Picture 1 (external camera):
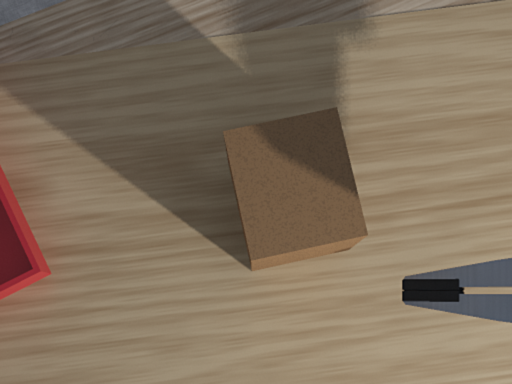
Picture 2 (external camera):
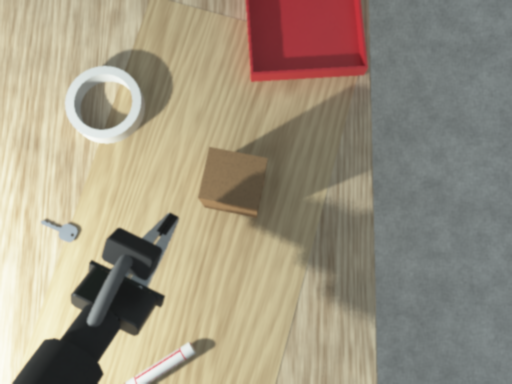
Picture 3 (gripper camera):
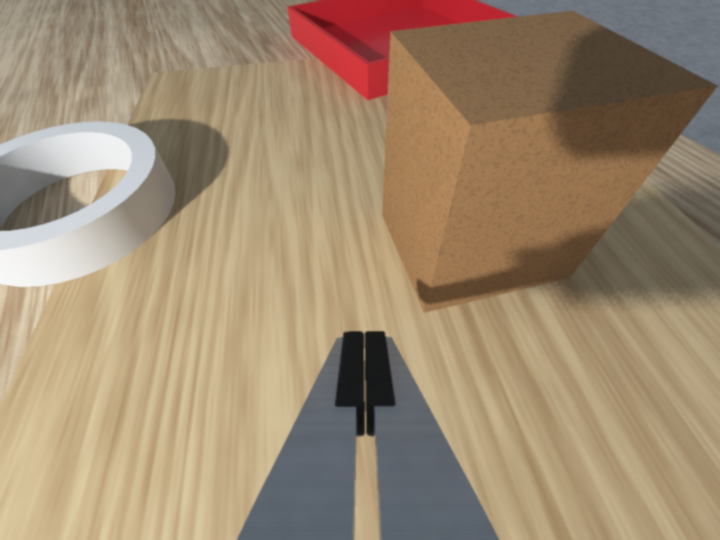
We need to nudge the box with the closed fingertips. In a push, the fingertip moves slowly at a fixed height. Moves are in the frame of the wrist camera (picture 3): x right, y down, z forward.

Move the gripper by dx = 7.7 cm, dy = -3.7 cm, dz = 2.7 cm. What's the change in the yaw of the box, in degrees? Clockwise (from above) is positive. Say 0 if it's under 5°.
-9

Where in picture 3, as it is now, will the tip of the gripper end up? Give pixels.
[567, 230]

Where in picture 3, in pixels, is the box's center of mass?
[492, 172]
